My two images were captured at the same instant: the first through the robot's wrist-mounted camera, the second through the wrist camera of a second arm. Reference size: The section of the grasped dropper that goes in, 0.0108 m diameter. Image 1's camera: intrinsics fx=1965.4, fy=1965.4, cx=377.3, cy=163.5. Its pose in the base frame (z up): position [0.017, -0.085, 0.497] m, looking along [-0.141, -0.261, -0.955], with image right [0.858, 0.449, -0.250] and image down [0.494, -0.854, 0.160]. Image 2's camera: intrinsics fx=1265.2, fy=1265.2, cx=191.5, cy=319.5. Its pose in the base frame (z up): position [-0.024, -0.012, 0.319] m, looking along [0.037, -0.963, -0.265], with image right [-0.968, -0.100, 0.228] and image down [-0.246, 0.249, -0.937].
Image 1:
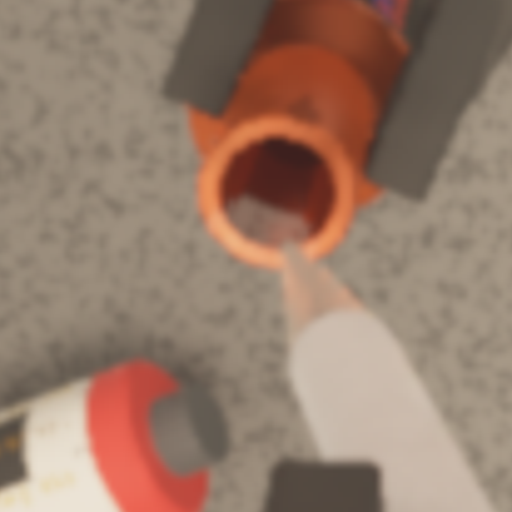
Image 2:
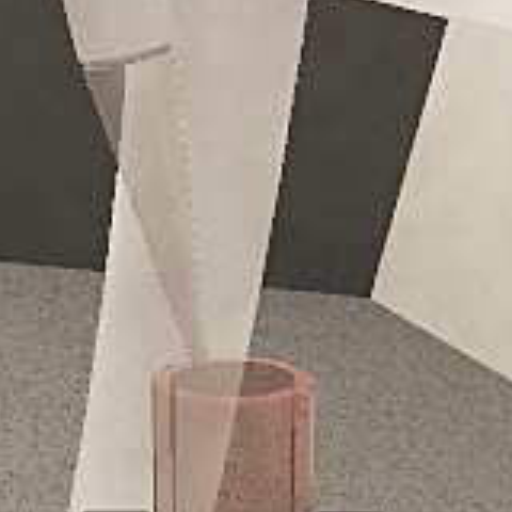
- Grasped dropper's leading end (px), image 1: [290, 249]
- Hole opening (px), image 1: [277, 193]
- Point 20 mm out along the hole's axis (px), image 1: [260, 244]
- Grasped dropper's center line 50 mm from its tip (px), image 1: [364, 403]
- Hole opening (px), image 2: [233, 378]
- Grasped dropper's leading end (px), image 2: [200, 361]
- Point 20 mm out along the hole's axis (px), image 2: [234, 211]
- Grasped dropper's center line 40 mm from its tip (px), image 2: [124, 38]
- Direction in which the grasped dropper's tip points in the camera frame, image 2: [0.21, 0.92, 0.33]
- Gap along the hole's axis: 0 mm
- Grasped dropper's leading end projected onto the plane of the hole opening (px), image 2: [200, 364]
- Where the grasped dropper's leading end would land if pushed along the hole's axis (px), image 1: [290, 248]
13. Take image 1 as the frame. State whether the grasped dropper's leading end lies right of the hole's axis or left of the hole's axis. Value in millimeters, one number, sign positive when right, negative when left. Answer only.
3
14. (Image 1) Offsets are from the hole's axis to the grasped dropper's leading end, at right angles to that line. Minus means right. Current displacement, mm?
-3 mm
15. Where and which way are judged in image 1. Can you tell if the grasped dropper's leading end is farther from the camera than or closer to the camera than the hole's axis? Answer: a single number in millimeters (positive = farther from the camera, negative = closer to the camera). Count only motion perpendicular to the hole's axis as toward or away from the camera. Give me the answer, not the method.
6
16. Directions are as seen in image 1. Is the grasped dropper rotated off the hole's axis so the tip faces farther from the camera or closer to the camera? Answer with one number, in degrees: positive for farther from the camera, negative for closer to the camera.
4
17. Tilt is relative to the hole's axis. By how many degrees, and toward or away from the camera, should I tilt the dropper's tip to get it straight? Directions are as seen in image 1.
4 degrees, toward the camera.
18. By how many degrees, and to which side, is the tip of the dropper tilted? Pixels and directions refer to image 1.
13° to the left
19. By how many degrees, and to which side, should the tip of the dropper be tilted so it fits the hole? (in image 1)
13° to the right
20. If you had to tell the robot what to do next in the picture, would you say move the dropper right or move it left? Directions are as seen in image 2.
I'd say move it right.
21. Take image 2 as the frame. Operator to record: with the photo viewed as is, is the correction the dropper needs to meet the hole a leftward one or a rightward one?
Rightward
